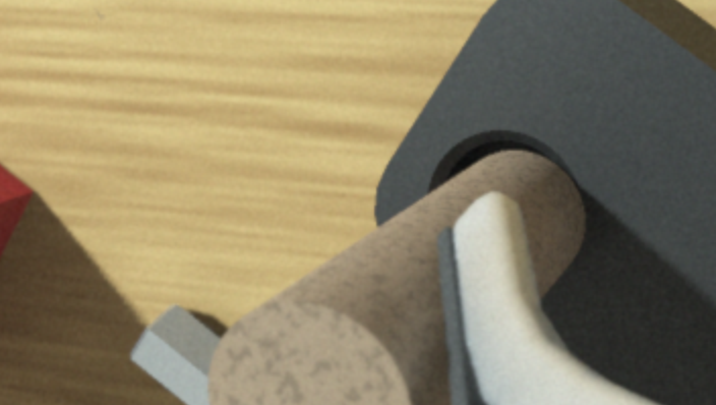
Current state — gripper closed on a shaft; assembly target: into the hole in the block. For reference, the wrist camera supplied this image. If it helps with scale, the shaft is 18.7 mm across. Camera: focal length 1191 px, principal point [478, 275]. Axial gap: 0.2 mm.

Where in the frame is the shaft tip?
[517, 218]

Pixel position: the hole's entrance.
[503, 211]

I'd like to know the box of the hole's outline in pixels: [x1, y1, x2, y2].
[438, 142, 571, 277]

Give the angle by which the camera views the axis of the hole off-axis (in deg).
20.9°

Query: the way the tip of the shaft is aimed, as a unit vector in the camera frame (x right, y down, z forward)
[0.29, -0.28, 0.91]

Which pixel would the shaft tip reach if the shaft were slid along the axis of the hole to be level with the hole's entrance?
[518, 218]

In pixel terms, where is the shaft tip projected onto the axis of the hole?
[503, 211]

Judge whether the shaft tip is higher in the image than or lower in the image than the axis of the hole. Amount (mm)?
Lower, 0.9 mm

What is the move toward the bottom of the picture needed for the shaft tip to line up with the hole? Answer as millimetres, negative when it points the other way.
-0.9
